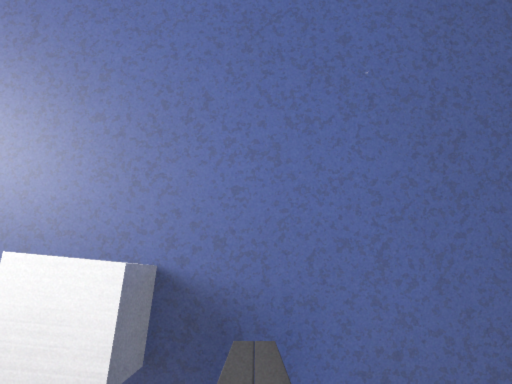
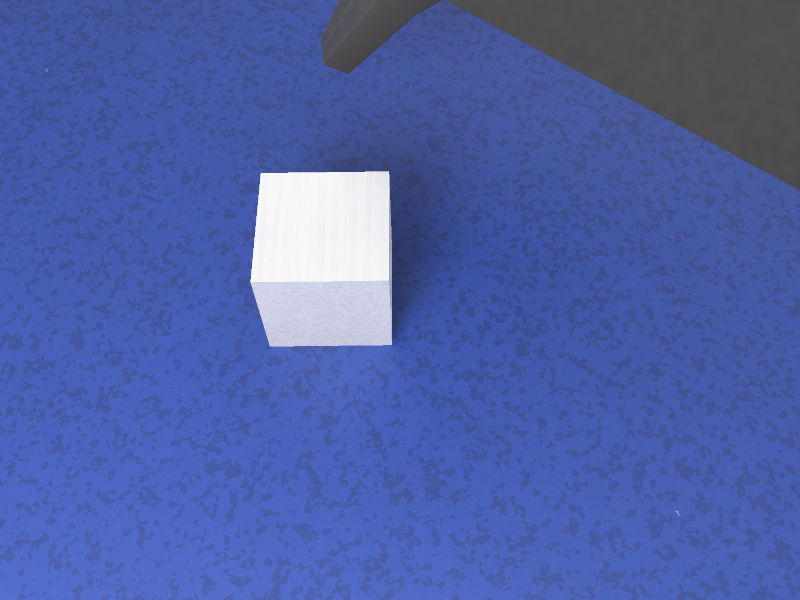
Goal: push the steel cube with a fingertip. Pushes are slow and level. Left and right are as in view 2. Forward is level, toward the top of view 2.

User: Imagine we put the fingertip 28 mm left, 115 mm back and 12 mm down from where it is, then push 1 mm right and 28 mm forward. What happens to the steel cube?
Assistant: It slides, and turns clockwise by about 25° (seen from above).
